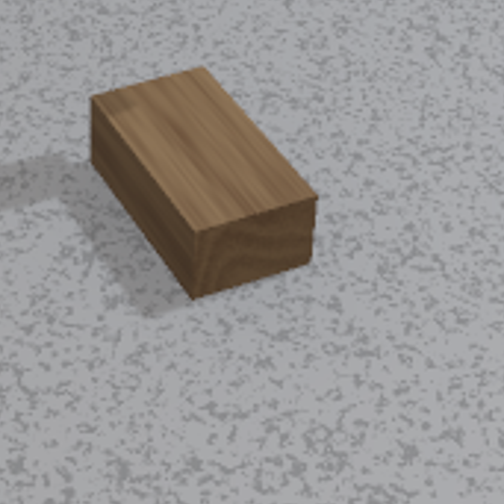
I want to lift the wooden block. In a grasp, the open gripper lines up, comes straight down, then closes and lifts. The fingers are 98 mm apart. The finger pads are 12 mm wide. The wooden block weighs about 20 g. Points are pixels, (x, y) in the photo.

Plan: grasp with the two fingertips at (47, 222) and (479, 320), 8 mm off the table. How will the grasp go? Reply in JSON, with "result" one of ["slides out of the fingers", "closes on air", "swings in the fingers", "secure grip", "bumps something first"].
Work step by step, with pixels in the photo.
Way in: clear.
The fingers overlap it by 12 mm from their tips.
They meet a corner or a slope.
That's too steep for friction to hold.
Answer: {"result": "slides out of the fingers"}
